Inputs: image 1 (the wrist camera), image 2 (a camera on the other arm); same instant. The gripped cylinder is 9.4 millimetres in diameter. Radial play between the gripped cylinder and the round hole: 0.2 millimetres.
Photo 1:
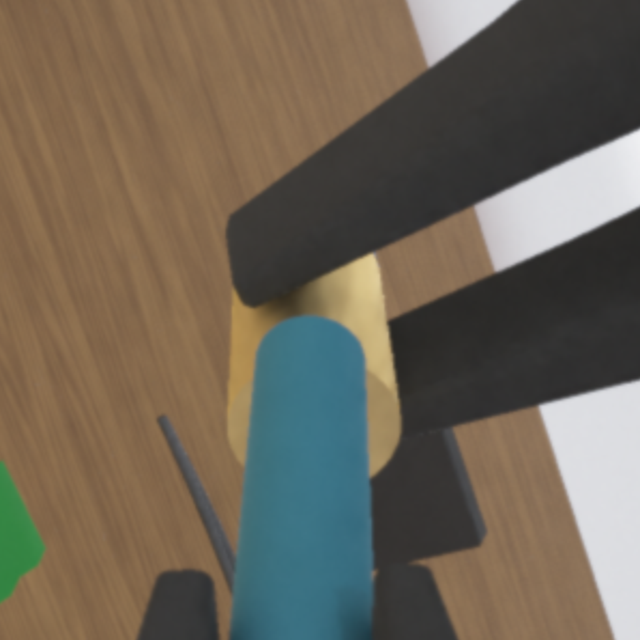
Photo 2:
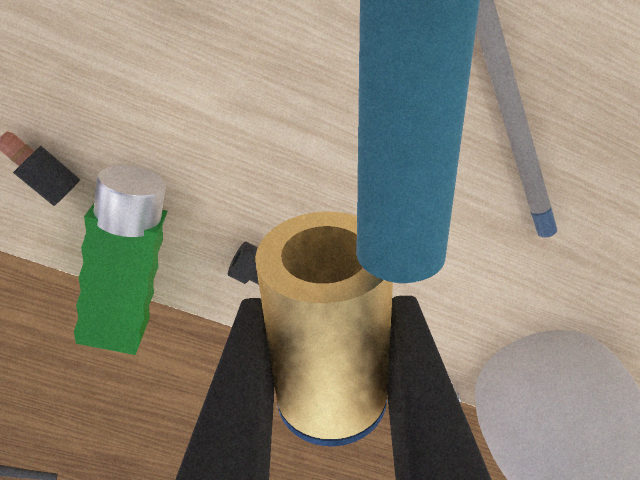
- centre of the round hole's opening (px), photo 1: (314, 428)
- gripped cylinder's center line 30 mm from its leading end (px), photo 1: (302, 614)
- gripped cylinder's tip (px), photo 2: (400, 258)
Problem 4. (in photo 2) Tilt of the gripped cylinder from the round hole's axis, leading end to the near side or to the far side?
near side
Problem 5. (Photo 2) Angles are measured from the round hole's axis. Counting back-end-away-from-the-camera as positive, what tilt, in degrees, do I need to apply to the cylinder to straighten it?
-2.5 degrees
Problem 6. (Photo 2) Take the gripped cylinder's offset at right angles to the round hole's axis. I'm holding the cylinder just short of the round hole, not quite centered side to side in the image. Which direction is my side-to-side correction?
Leftward.
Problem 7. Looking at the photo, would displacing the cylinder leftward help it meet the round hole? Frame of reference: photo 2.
Yes
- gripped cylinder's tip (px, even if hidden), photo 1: (310, 357)
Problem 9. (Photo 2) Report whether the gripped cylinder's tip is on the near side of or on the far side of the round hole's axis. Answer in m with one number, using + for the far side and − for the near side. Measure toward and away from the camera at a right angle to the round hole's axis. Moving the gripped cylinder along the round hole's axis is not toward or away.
-0.0027
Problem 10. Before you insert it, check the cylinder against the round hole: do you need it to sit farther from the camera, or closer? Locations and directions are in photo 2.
Farther
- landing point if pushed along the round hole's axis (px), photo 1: (309, 347)
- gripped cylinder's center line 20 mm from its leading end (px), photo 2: (413, 79)
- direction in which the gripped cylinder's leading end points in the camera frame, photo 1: [0.05, -0.58, 0.81]
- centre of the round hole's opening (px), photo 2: (324, 253)
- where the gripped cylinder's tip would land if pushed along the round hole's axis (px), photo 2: (399, 269)
